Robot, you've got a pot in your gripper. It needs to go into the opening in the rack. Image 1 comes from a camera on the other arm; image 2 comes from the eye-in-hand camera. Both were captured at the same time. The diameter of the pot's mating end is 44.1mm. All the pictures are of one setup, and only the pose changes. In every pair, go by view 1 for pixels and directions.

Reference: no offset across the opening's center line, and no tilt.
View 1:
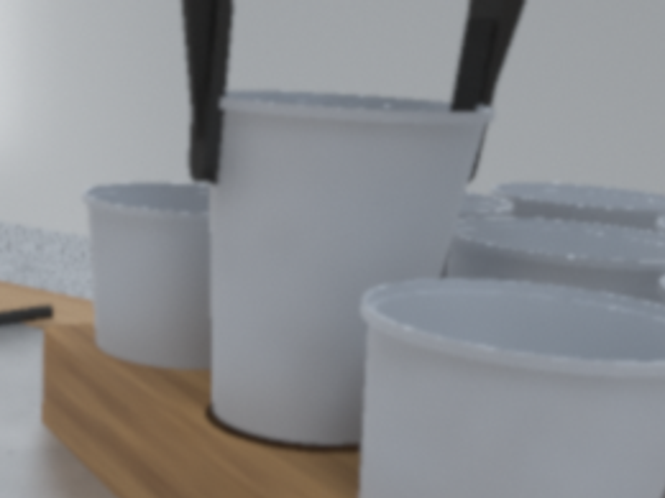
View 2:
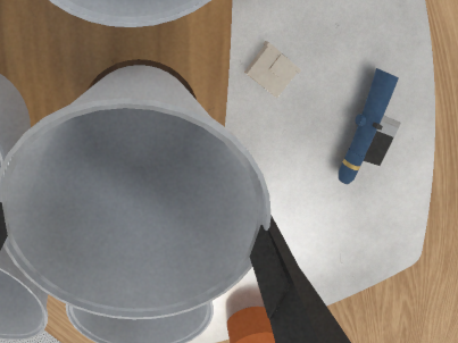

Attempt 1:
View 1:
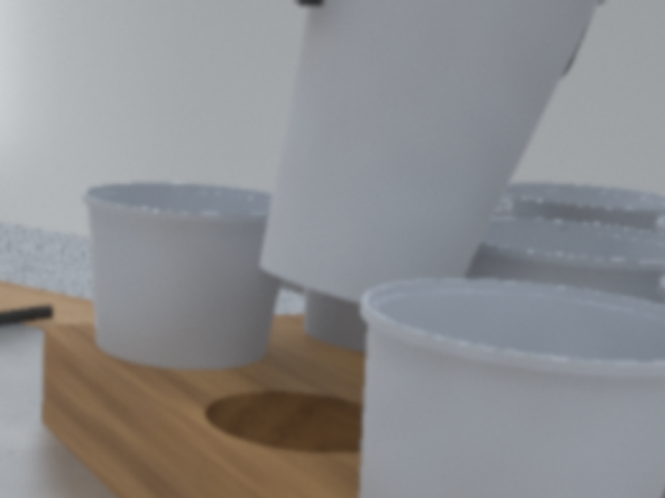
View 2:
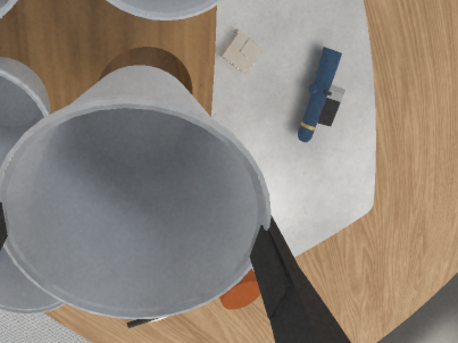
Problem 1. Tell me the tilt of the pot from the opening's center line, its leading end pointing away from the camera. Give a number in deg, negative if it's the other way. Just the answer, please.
-5
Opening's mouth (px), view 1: (302, 420)

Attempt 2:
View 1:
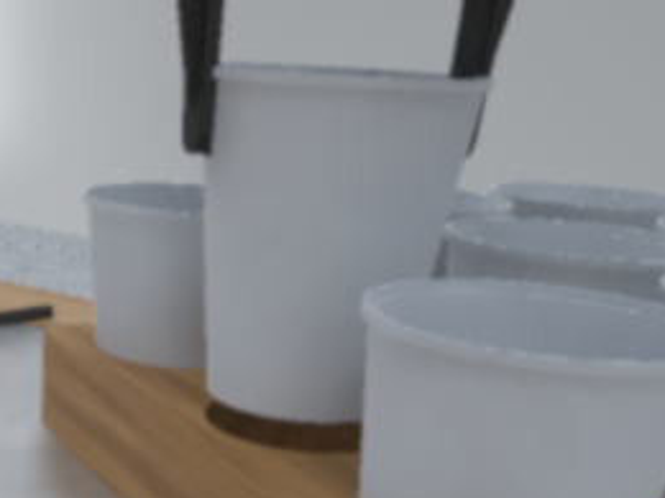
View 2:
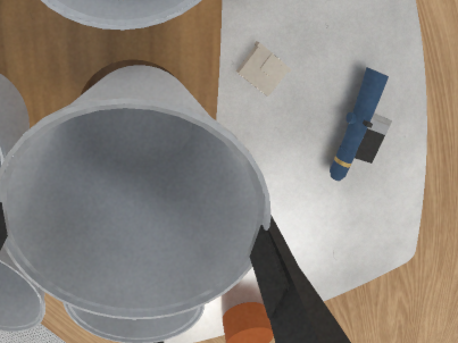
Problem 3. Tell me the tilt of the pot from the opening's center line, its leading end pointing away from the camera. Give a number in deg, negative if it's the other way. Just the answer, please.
0
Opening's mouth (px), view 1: (302, 420)

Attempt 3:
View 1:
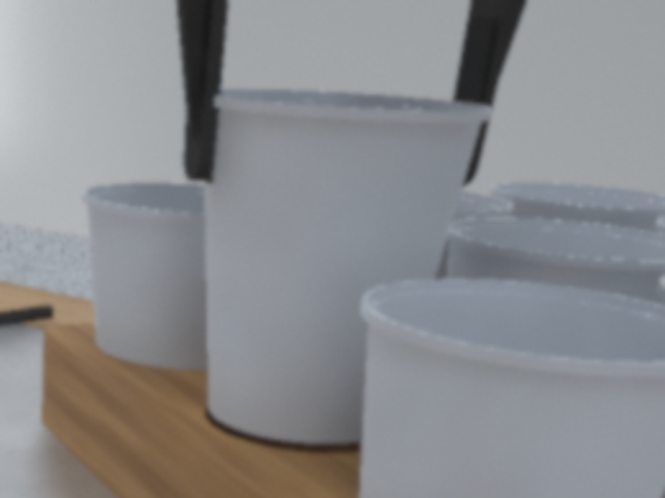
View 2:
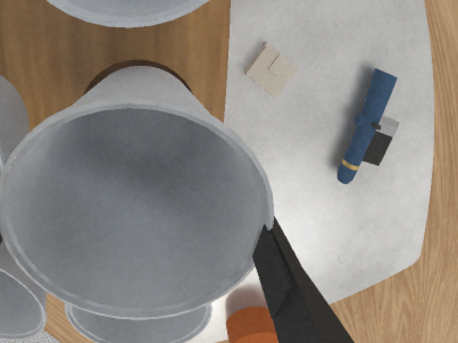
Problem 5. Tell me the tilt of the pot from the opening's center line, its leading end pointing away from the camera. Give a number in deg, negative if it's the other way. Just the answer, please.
0
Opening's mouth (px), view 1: (302, 420)

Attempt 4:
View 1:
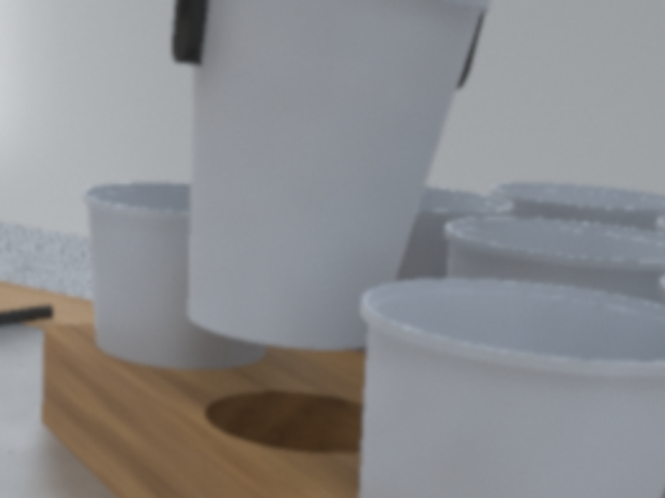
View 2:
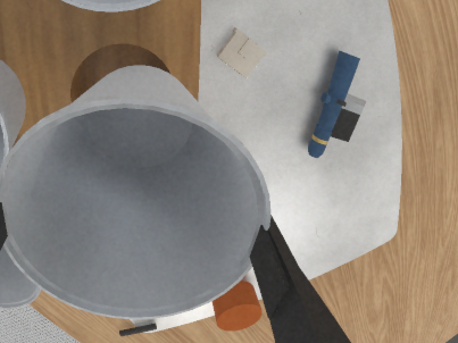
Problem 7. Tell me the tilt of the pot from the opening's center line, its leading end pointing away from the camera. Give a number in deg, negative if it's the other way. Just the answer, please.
-1
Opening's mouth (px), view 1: (302, 420)

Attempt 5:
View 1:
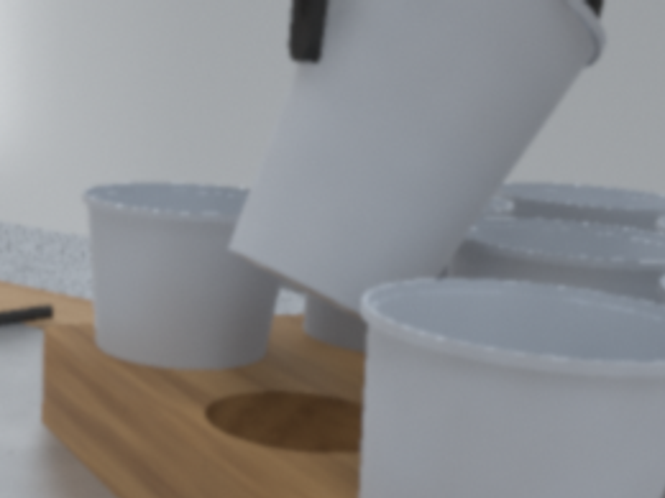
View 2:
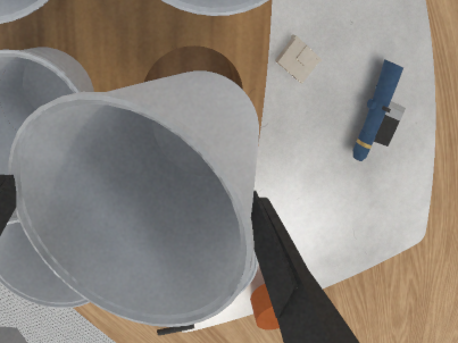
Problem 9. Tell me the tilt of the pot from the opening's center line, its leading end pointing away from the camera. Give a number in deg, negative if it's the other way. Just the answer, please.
-13
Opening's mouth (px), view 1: (302, 420)
